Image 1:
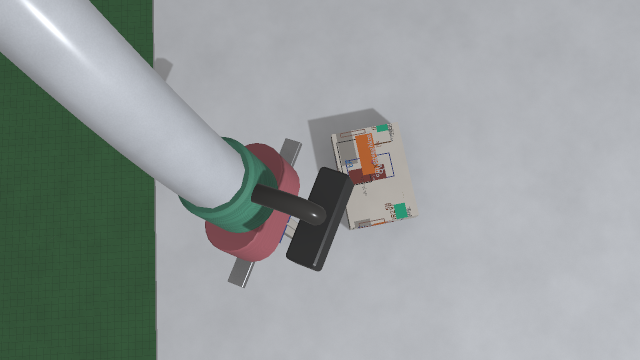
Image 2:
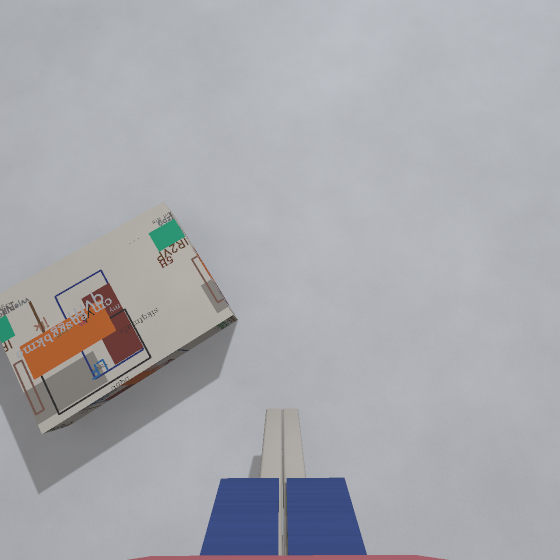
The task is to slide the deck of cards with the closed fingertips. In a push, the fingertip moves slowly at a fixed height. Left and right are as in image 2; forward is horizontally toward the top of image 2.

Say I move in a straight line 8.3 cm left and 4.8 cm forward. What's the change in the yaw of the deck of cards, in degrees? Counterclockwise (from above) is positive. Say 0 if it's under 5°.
0

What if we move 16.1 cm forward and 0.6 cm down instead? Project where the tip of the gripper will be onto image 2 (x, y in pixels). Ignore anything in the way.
(281, 118)

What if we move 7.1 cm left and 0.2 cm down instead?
(126, 419)

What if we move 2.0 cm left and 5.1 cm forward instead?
(241, 307)
